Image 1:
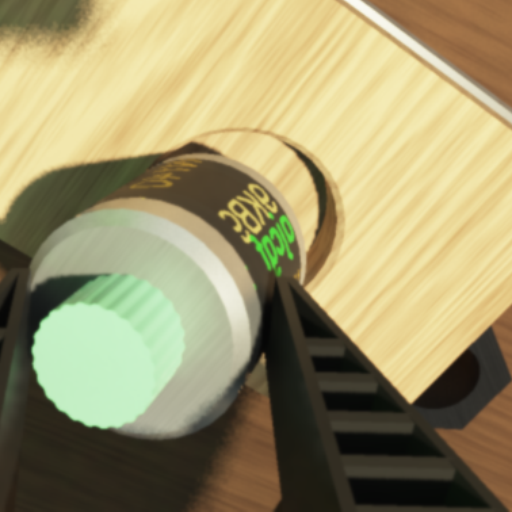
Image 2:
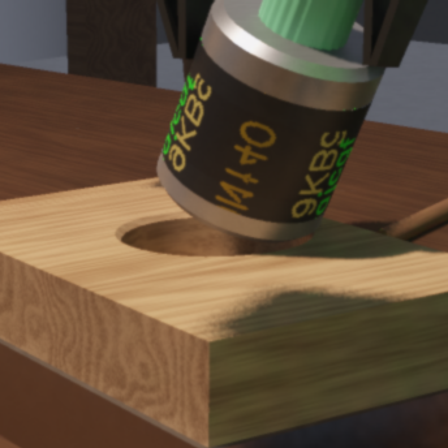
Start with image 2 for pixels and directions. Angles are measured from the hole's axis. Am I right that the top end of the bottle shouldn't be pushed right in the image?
Yes
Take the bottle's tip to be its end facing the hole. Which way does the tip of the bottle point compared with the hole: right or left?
Left
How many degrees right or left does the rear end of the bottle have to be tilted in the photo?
18° left.
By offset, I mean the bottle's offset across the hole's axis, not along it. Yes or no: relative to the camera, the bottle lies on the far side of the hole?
No
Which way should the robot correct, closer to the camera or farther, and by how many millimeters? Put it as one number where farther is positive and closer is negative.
+2.3 mm
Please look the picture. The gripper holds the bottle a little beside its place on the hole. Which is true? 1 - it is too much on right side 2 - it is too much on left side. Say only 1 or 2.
1
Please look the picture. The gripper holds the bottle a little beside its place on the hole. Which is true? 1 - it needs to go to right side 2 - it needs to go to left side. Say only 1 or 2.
2
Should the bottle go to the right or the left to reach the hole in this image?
The left
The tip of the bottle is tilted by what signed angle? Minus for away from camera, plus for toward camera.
-16°
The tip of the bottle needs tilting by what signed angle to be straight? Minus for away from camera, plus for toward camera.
+16°
